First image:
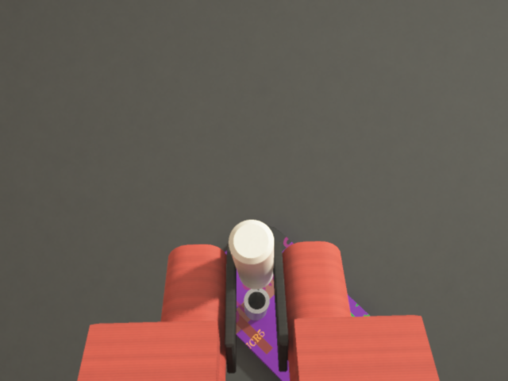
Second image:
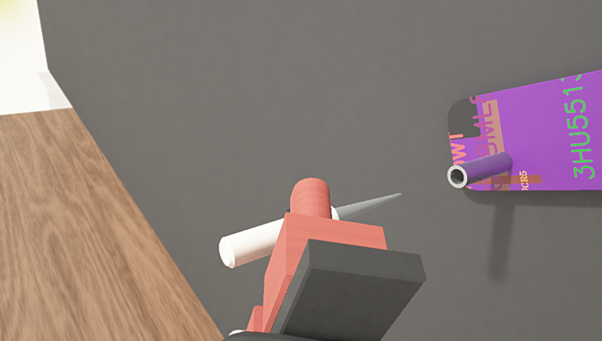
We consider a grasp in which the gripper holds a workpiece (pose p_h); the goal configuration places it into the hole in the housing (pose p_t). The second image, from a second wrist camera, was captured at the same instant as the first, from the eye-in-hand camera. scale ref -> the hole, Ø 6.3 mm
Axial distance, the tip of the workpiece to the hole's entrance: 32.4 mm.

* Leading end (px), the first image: [258, 288]
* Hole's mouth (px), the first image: [256, 300]
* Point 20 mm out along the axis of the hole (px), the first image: [257, 293]
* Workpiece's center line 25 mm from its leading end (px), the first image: [256, 275]
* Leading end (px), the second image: [400, 194]
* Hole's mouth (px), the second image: [457, 176]
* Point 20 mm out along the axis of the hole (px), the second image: [423, 187]
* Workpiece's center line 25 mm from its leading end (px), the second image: [345, 213]
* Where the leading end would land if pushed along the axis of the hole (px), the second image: [456, 176]
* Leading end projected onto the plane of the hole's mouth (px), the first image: [256, 300]
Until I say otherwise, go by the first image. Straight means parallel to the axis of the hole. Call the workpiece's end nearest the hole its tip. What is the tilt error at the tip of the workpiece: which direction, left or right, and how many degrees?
Right, 2°
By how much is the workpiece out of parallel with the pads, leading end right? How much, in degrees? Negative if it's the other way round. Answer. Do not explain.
+1
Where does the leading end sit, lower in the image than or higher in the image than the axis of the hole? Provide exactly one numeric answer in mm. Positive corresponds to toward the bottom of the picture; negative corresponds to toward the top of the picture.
0
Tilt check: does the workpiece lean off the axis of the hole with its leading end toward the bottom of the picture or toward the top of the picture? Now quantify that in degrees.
0 degrees
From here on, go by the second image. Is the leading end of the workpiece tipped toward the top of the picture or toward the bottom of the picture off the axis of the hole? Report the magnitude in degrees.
1 degree up
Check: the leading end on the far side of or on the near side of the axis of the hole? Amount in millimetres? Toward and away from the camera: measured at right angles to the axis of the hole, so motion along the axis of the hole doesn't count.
0 mm
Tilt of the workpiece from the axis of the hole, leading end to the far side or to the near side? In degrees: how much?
2 degrees to the near side
